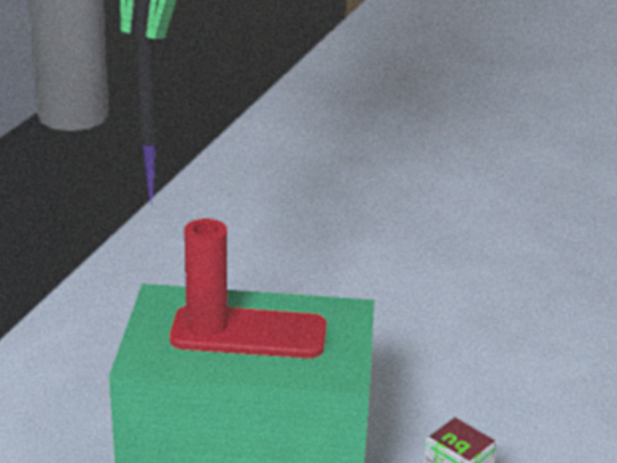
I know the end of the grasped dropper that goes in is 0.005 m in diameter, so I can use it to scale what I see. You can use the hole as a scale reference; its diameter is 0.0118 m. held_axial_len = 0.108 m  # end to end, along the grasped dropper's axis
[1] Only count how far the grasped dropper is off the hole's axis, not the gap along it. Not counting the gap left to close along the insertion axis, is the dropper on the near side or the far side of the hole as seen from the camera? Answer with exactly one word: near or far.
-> near

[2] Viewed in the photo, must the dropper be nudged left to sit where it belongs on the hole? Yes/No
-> No

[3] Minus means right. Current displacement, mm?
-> 23.4 mm

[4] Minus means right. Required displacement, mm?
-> -23.4 mm
